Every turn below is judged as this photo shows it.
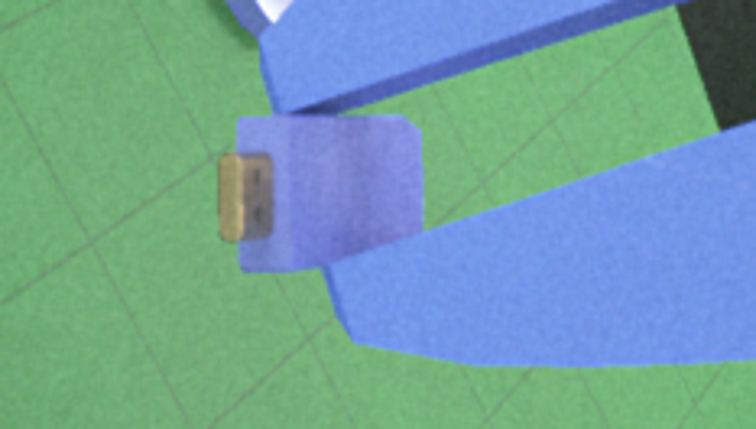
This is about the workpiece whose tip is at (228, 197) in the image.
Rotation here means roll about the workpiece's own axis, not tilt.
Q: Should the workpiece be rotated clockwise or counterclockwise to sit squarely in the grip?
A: Counterclockwise
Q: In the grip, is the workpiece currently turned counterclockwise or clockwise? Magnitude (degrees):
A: Clockwise, 18°
